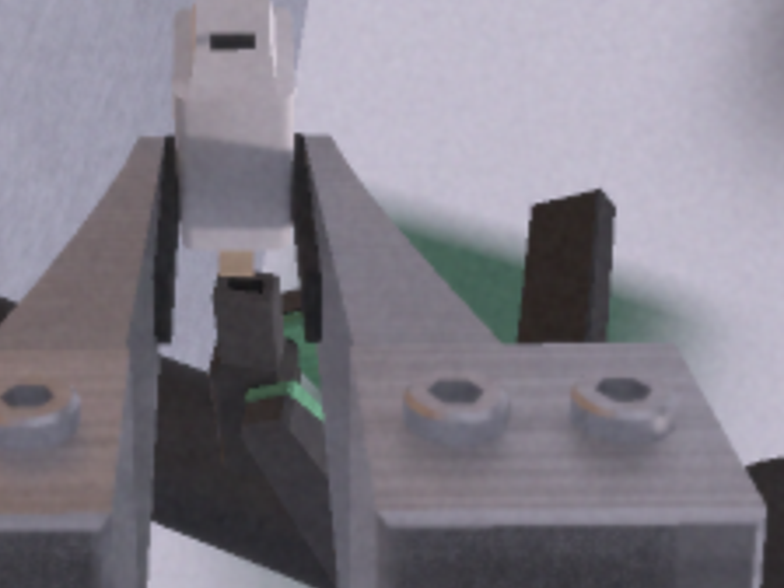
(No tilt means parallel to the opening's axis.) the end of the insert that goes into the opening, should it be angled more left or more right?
right

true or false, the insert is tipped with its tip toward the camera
false

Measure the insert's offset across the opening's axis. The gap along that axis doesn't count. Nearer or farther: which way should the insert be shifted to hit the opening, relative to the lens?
Farther

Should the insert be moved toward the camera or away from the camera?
away from the camera

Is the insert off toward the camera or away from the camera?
toward the camera

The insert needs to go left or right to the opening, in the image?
Right

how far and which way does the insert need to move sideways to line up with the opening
0.8 mm right
